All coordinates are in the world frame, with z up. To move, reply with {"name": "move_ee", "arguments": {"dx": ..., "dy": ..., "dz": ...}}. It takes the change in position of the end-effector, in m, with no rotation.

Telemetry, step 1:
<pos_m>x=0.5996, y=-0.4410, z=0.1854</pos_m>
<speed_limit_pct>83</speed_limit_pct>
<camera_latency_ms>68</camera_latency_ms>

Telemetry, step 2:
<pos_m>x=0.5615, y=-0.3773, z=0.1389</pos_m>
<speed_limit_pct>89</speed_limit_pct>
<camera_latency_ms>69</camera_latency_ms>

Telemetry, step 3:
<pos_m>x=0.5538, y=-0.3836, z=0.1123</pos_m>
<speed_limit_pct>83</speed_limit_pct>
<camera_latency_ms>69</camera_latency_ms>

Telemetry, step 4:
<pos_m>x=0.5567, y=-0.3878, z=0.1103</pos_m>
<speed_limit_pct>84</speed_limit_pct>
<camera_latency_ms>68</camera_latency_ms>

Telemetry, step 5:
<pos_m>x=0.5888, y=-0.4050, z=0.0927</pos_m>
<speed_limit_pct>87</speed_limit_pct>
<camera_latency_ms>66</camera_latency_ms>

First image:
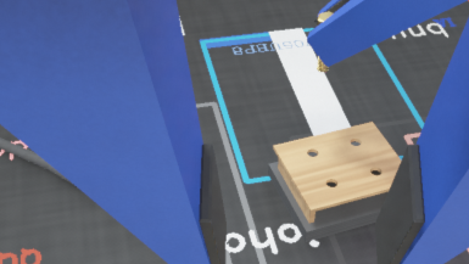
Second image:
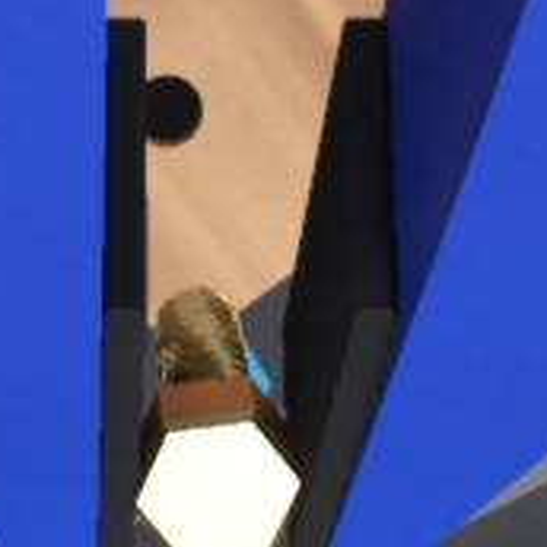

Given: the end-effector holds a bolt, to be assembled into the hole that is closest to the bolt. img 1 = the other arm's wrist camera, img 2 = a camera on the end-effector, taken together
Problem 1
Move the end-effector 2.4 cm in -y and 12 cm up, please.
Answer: {"name": "move_ee", "arguments": {"dx": 0.0000, "dy": -0.0240, "dz": 0.1200}}
